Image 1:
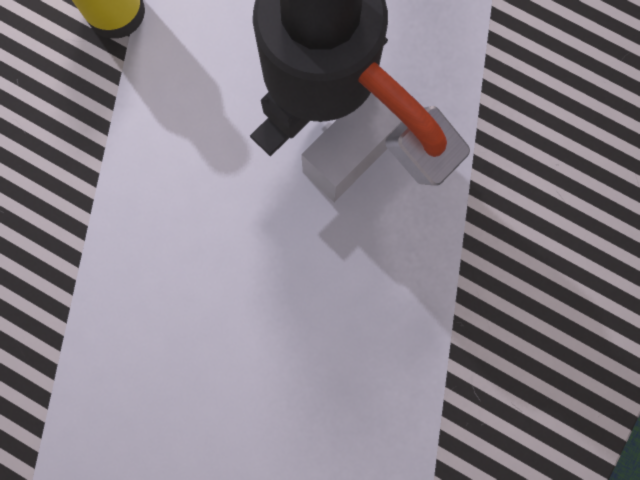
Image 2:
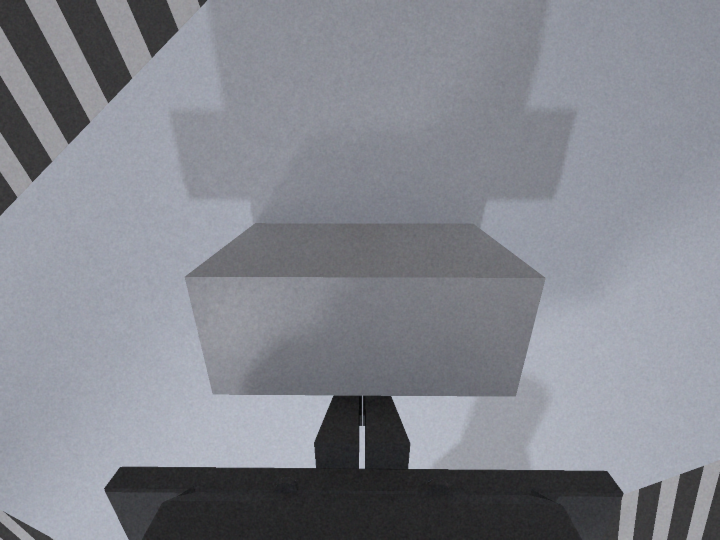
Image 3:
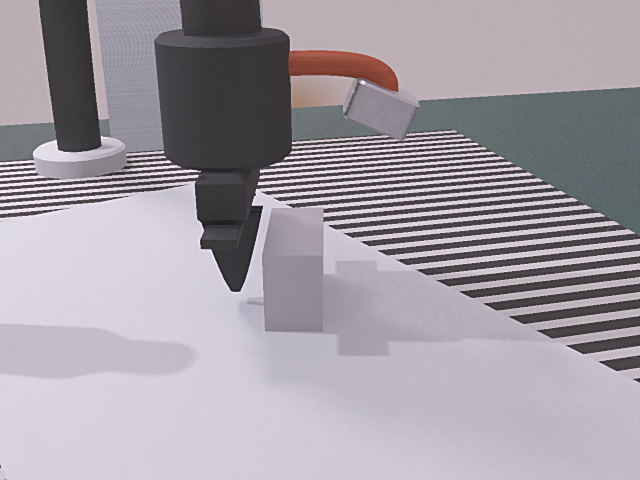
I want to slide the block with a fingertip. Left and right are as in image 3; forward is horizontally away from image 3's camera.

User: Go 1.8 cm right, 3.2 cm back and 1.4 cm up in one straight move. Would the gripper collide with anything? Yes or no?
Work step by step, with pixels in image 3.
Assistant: Path of the gripper's tip: (236, 289) to (261, 292)
Height above the table: 0.8 cm to 2.2 cm
After 1.5 cm, a finger hits the block at (265, 237).
Answer: Yes
